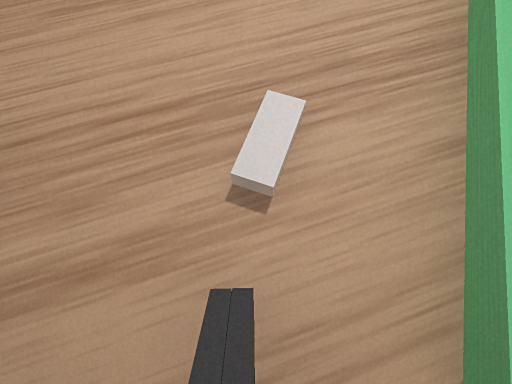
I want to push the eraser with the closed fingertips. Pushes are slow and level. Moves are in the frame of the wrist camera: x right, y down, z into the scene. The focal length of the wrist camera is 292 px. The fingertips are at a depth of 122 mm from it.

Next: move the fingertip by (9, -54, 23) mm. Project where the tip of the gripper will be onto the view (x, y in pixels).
(254, 177)

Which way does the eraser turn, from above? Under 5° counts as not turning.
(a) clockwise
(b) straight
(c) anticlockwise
b

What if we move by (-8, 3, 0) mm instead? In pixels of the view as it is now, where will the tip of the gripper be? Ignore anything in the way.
(212, 311)
